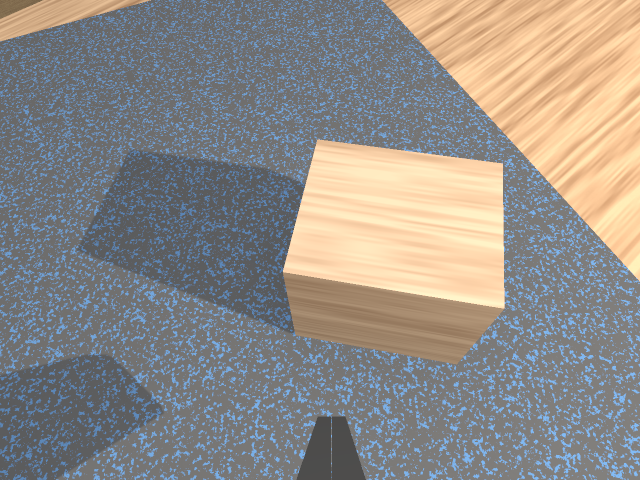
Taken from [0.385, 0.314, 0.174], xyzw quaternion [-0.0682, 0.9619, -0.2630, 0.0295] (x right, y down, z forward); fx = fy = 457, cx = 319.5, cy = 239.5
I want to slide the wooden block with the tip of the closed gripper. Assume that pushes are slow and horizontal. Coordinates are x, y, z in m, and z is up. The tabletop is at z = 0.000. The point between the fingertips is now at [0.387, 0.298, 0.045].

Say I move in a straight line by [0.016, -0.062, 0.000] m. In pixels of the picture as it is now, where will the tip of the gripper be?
[308, 232]

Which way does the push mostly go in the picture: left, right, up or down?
up

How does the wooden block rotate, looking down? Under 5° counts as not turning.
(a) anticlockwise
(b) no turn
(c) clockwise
c
